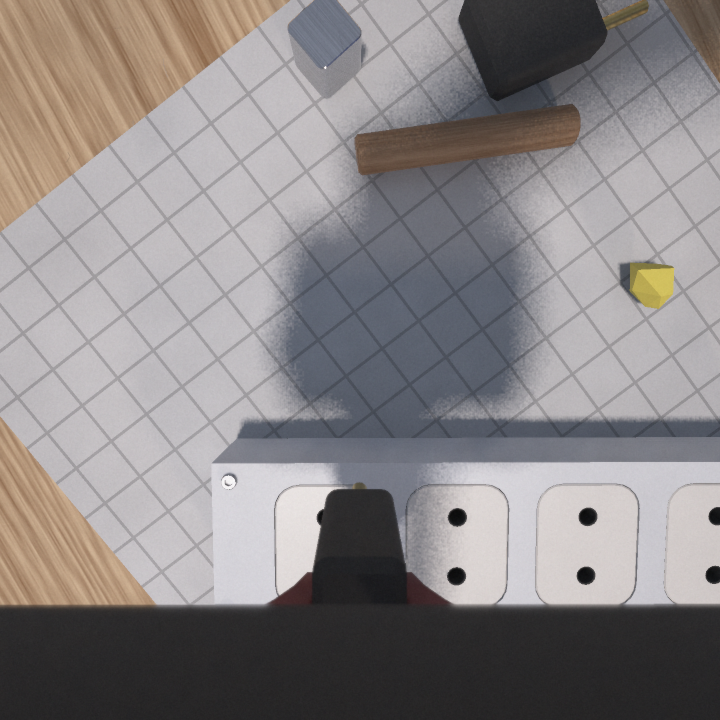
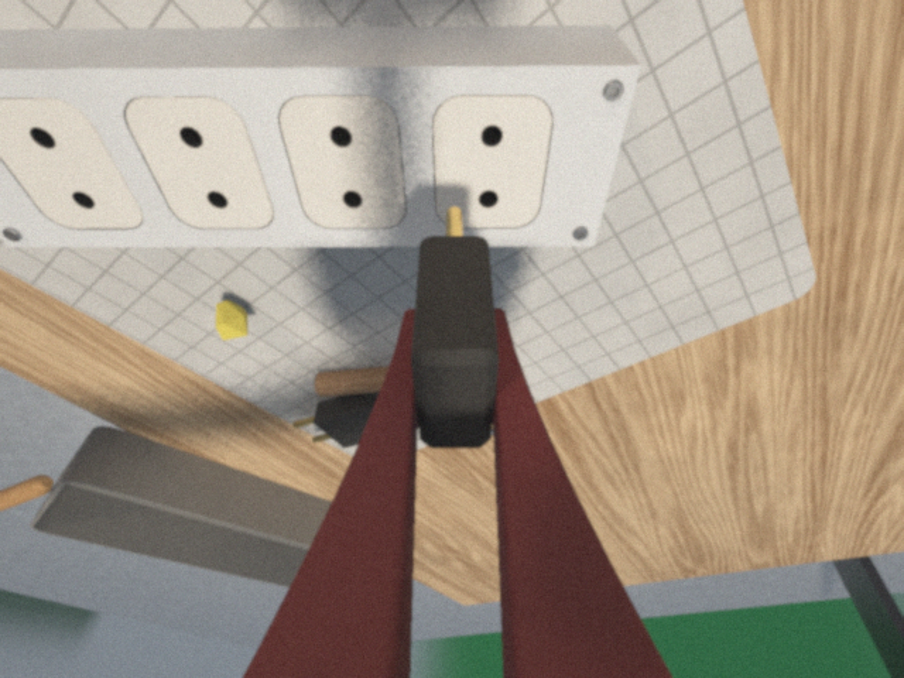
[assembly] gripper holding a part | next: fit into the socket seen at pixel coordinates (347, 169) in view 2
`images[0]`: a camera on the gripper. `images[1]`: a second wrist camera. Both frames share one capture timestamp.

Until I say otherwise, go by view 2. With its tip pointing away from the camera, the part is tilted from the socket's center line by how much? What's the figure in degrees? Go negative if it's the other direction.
0

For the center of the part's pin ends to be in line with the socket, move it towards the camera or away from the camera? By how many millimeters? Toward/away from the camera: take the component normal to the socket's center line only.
7.1 mm towards

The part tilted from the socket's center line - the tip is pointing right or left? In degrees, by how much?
0 degrees

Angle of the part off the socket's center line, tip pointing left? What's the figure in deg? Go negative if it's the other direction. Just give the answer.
0
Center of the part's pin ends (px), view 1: x=359, y=522
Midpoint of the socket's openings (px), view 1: x=457, y=547
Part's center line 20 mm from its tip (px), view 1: x=359, y=555
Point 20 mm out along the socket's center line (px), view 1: x=471, y=579
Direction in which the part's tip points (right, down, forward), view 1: [0.00, -0.08, 1.00]
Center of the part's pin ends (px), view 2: x=454, y=242
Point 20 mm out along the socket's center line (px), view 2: x=334, y=208
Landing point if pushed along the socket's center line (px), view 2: x=454, y=212
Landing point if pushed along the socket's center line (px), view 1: x=359, y=503

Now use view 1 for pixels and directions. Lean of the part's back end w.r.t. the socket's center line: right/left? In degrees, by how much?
1 degree left
